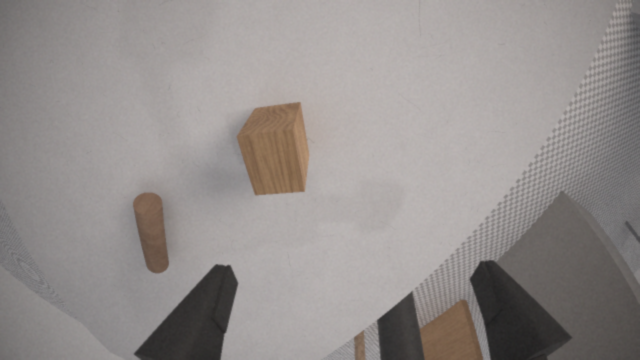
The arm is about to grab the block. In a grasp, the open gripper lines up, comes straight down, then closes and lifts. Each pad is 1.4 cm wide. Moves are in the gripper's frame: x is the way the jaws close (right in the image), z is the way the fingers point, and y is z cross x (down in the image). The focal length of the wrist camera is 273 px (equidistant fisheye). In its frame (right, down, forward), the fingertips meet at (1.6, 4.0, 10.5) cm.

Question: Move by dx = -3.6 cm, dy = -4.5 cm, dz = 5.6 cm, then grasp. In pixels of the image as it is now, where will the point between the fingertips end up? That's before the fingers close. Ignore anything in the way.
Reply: (279, 116)

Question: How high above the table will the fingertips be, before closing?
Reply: 0.6 cm

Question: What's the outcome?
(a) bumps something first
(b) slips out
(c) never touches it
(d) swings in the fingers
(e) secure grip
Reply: e

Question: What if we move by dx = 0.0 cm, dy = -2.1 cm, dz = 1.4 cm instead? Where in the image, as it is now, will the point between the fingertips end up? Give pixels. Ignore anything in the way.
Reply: (361, 216)

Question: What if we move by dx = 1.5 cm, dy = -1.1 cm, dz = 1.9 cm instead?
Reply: (392, 225)

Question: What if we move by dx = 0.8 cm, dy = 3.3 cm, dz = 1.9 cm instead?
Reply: (366, 282)
